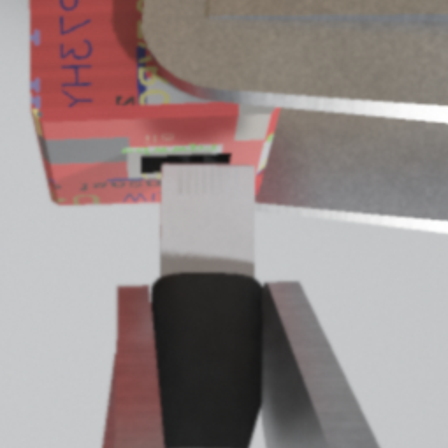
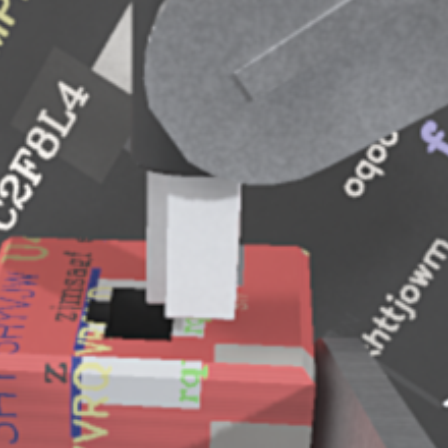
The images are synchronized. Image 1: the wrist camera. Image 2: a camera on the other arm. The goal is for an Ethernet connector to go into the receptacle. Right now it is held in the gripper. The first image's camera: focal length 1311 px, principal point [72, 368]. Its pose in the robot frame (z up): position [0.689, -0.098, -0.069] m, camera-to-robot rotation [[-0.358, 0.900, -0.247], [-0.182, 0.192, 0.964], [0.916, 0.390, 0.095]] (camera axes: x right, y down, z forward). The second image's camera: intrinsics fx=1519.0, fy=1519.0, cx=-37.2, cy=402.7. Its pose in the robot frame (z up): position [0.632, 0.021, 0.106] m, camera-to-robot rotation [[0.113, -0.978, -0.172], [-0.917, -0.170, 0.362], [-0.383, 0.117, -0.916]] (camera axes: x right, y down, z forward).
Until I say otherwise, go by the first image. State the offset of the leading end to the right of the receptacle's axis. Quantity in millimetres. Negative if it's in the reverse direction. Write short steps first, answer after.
Leading end at [206, 172], receptacle at [185, 163]
Gap along the axis ≈ 3.6 mm
Pushed straight in, it lands at [205, 145]
Its miss has a component of 21.0 px to the right
Scale that way ≈ 7.64 px/mm
Offset = 21.0 / 7.64 = 2.7 mm
So: +2.7

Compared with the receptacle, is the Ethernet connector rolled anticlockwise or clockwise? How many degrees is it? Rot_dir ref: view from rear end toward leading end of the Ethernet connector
1° clockwise

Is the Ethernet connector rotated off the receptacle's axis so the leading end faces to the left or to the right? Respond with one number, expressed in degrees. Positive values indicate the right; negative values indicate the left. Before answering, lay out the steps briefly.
Leading end at [206, 172]
30 mm back along its center line: [204, 402]
If it were straight, that would be at [215, 402]
The difference has a component of 10.6 px to the left
At about 8.08 px/mm, that's 10.6 / 8.08 = 1.3 mm
Its rear end leans asin(1.3 / 30) = 2° that way, so its leading end points to the right
So: +2

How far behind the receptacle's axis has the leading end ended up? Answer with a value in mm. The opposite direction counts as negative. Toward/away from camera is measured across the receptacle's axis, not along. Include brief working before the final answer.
The first image: leading end at [206, 172], receptacle at [185, 163]
The second image: leading end at [202, 295], receptacle at [140, 313]
Let g be the gap along the axis, d the offset away from the first image's camera, and s the offset to the right in the first image
s ≈ 2.7 mm
In the first image it looks 1.2 mm out along the axis: 0.94 g + 0.34 d = 1.2
In the second image it looks 6.2 mm across the axis (right is positive): -1.0 d - 0.01 s = 6.2
Solving: g = 3.5 mm, d = -6.2 mm
So: -6.2
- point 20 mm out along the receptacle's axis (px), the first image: [190, 308]
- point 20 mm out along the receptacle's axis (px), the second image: [144, 132]
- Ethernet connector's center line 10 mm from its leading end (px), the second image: [205, 202]
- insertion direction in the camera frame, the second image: [0.04, 0.86, 0.51]
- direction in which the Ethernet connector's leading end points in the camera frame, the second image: [0.05, 0.88, 0.47]
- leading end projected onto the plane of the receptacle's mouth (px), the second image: [201, 326]
